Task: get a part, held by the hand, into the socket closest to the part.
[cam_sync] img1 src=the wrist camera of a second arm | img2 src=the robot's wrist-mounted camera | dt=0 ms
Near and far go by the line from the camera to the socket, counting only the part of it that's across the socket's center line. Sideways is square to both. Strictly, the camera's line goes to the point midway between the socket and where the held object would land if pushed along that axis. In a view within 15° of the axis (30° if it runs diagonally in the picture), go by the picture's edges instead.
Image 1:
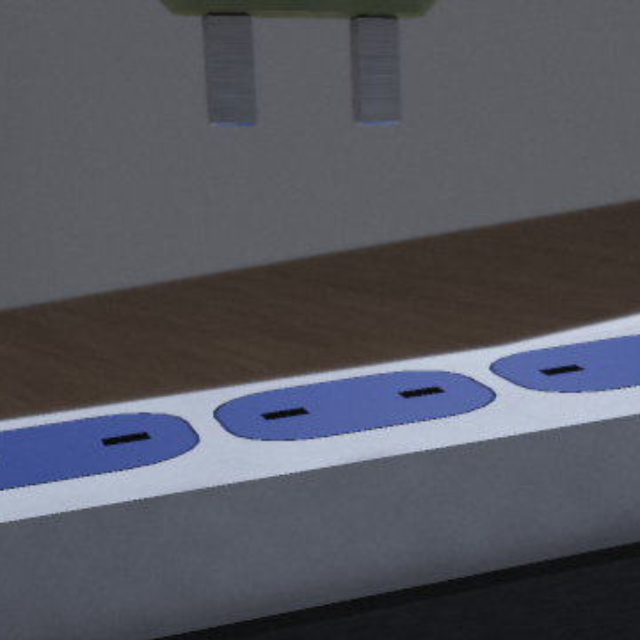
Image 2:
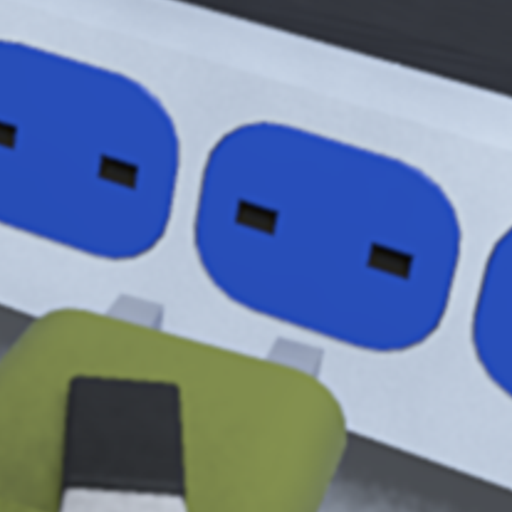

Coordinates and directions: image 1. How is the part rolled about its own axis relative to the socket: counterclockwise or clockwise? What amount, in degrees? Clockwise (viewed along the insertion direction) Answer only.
2 degrees counterclockwise
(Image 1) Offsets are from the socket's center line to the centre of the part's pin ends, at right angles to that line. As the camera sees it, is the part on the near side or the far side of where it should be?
the far side
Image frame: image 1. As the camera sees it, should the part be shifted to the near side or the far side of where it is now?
the near side
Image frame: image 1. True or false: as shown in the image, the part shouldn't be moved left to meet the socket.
True
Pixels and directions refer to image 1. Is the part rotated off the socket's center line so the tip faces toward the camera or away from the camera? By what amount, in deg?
4 degrees toward
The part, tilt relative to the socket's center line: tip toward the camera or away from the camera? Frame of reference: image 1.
toward
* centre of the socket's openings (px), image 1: [354, 402]
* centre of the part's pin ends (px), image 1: [306, 125]
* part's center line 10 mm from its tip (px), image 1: [303, 54]
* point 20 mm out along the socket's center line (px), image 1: [341, 273]
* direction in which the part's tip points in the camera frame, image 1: [0.02, 0.97, 0.26]
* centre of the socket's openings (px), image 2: [322, 238]
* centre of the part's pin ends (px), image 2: [219, 332]
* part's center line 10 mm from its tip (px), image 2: [198, 366]
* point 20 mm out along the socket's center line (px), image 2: [280, 295]
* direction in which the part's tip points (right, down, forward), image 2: [0.31, -0.27, 0.91]
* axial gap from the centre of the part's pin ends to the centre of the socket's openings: 41.4 mm
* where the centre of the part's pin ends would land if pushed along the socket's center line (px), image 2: [316, 210]
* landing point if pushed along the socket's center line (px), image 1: [334, 398]
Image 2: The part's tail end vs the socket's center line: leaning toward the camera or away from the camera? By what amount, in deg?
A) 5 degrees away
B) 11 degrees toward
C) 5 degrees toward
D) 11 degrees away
C
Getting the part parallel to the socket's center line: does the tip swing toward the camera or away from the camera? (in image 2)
toward
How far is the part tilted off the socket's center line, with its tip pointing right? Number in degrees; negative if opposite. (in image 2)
-3
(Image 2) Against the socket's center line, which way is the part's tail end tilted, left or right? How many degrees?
3 degrees right
